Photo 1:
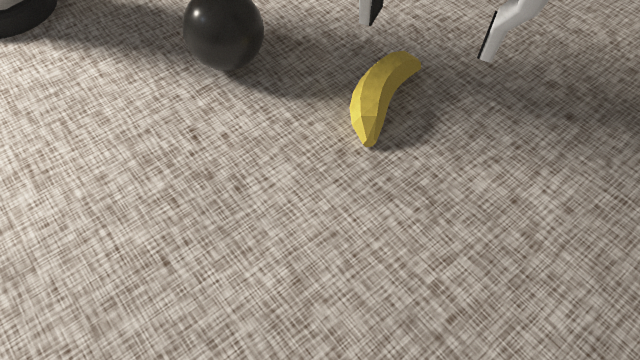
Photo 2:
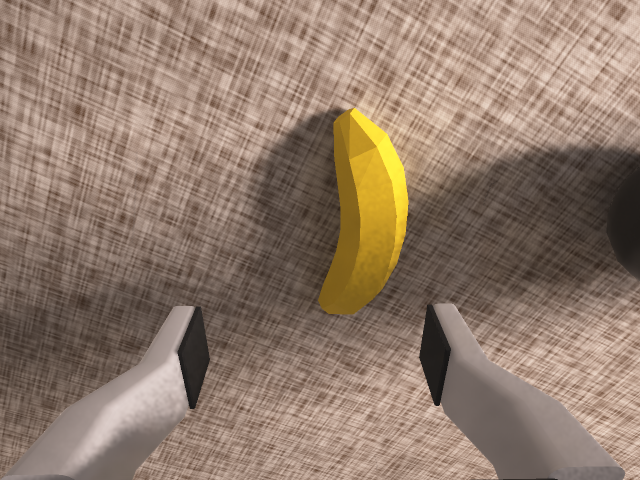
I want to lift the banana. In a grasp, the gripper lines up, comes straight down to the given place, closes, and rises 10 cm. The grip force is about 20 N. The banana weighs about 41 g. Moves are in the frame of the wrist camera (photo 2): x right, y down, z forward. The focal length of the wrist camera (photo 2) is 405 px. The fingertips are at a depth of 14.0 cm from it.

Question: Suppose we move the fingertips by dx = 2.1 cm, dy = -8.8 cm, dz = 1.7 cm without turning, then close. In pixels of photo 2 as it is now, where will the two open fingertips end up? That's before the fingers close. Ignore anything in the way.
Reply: [273, 97] and [466, 96]

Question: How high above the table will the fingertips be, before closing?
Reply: 1.0 cm

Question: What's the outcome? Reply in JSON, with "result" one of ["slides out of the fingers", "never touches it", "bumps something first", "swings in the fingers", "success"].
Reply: {"result": "slides out of the fingers"}

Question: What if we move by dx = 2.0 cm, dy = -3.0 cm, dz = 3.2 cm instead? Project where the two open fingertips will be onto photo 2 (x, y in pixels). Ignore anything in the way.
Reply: [273, 245] and [450, 244]

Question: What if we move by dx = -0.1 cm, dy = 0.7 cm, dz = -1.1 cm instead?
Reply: [192, 363] and [426, 361]

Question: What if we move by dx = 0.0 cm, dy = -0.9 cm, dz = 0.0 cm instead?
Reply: [206, 308] and [422, 306]

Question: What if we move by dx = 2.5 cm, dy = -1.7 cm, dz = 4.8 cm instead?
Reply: [289, 271] and [450, 270]

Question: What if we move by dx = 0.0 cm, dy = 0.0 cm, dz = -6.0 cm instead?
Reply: [120, 404] and [499, 399]

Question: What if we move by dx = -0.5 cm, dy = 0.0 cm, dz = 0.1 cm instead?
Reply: [193, 333] and [408, 330]

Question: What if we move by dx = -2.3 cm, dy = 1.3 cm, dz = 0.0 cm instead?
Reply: [140, 370] and [357, 368]

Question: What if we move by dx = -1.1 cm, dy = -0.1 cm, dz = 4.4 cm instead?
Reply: [208, 309] and [373, 308]
